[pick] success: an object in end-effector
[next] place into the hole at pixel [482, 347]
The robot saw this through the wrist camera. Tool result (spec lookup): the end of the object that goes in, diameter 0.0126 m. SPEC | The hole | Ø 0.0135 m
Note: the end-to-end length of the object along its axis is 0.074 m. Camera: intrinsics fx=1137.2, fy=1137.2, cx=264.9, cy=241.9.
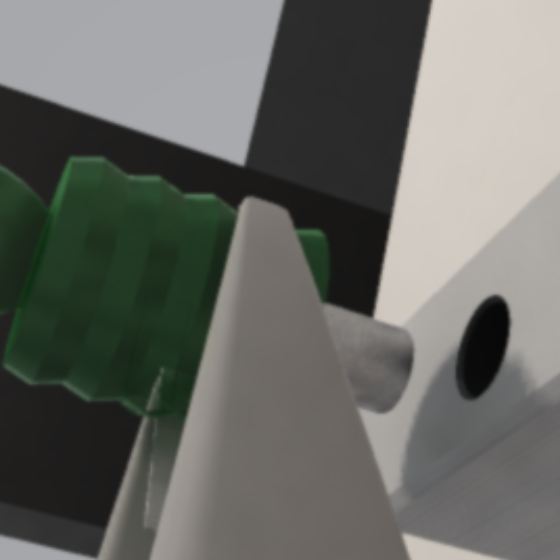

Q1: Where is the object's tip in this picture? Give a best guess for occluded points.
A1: (394, 372)
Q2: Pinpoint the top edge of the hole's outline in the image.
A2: (496, 299)
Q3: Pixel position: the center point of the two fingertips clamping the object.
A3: (217, 297)
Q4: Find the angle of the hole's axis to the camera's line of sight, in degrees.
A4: 65.4
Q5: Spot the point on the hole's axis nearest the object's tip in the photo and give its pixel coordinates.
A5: (430, 331)
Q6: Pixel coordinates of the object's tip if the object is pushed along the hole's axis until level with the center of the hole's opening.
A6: (443, 386)
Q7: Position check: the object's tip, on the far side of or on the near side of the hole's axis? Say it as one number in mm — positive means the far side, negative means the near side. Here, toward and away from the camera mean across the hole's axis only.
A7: 8.6
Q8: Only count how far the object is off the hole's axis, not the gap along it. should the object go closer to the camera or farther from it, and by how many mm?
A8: closer to the camera, 8.6 mm
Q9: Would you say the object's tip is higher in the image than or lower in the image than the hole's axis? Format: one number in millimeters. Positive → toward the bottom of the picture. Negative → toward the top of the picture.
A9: 6.9
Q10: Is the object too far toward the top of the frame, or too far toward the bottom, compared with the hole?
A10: Too far toward the bottom
